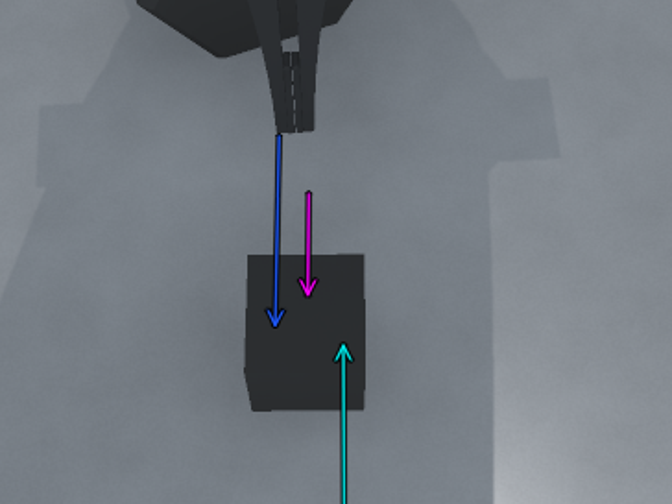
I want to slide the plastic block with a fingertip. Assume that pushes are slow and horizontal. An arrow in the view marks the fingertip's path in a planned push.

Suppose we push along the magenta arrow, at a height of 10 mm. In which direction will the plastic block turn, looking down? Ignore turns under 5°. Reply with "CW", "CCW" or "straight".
straight
